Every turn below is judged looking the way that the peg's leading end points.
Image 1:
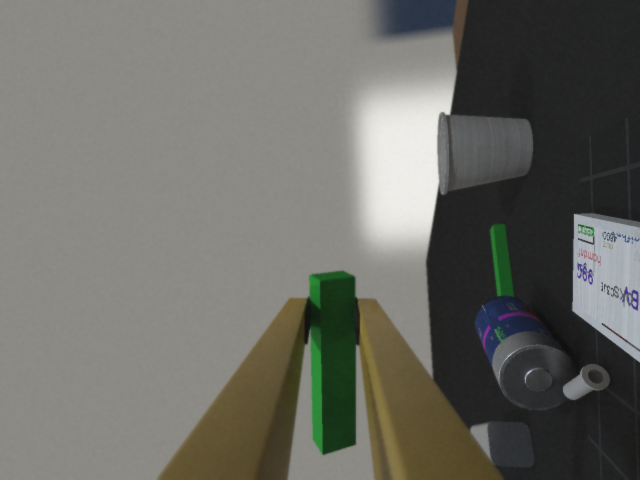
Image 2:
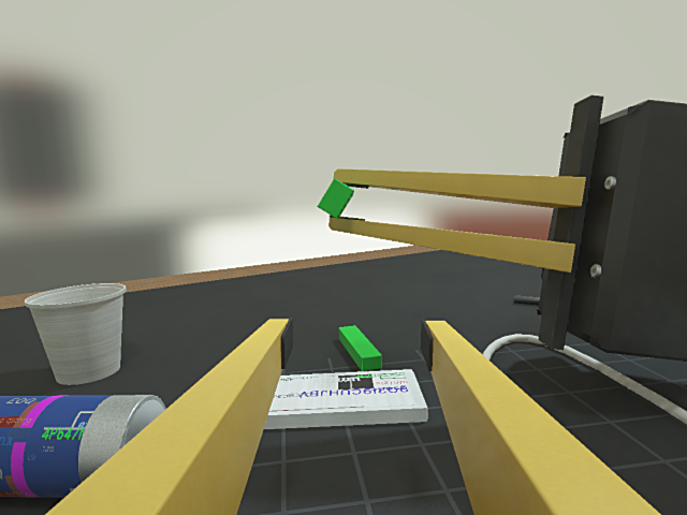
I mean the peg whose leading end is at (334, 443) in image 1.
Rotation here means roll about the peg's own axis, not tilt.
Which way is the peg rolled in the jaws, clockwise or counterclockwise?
Counterclockwise
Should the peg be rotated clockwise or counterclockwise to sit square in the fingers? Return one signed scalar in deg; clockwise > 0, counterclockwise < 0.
25.5
